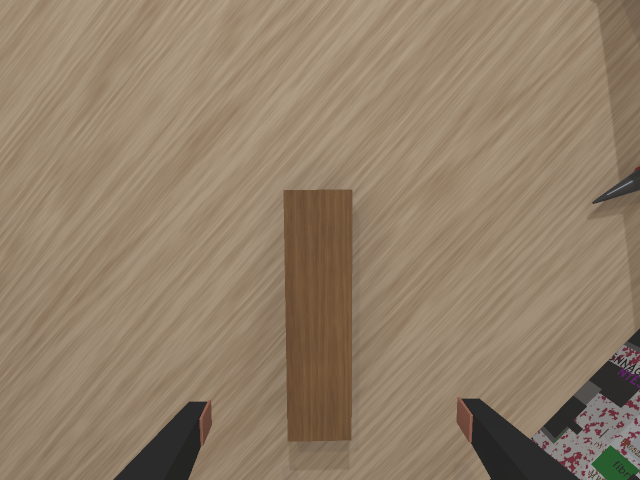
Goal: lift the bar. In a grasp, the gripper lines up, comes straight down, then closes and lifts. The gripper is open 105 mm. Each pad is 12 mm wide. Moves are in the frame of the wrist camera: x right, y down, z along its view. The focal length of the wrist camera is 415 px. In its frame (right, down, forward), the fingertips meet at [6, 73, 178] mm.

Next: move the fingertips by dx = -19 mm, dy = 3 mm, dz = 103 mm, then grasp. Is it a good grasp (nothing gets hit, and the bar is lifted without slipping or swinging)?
Yes.
